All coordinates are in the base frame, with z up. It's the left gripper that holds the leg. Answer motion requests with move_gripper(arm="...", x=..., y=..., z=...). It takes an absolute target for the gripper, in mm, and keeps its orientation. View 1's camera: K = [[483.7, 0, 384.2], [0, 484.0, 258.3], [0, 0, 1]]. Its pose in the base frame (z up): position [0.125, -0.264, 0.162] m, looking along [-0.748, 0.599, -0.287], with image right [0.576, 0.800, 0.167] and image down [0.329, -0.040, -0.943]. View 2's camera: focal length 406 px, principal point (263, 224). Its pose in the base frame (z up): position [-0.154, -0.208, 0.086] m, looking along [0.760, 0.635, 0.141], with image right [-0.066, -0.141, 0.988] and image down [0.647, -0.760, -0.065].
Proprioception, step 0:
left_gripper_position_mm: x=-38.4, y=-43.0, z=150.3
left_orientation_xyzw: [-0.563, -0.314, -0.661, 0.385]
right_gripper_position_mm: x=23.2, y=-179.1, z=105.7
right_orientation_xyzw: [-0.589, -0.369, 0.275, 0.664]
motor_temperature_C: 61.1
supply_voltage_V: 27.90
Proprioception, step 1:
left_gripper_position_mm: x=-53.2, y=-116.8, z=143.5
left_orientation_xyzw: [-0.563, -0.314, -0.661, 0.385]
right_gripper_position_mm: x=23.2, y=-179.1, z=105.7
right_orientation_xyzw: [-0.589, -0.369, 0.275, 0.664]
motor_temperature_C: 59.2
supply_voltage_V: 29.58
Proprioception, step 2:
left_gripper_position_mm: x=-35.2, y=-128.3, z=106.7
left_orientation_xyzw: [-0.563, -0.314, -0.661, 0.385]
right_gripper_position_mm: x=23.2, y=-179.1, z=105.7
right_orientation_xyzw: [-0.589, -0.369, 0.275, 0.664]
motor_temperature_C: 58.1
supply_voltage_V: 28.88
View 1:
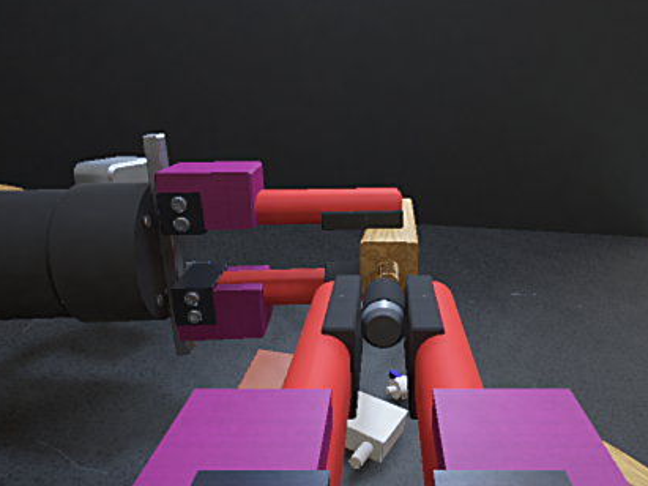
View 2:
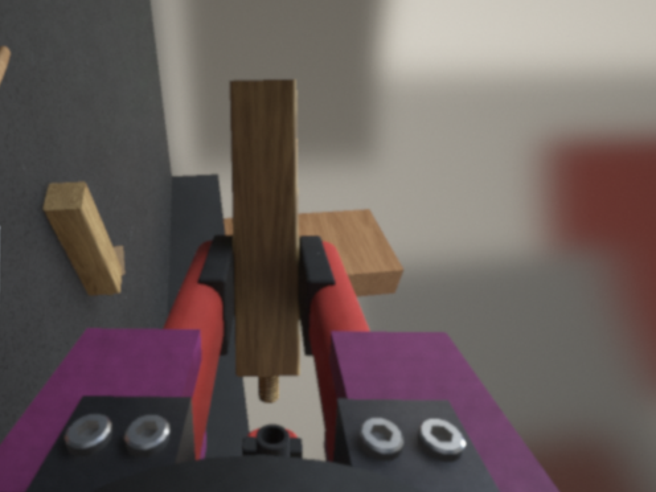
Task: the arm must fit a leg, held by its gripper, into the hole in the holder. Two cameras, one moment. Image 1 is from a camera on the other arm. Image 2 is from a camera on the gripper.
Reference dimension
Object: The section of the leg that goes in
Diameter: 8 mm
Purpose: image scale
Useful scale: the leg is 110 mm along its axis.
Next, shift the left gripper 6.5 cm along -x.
move_gripper(arm="left", x=-100.2, y=-128.3, z=106.7)
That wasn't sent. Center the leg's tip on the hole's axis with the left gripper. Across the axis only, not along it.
move_gripper(arm="left", x=-36.2, y=-129.8, z=108.1)
